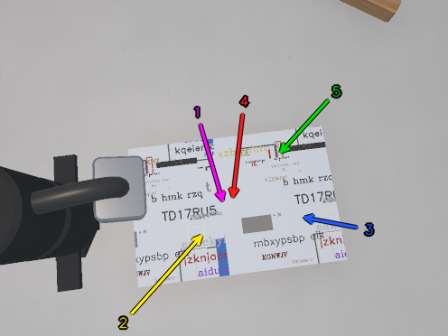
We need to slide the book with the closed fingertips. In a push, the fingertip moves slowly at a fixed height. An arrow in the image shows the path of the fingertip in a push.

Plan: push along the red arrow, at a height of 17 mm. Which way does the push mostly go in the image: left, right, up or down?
down

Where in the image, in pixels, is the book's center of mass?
(233, 203)

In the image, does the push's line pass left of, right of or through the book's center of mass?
Through it

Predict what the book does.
It slides along with almost no turn.
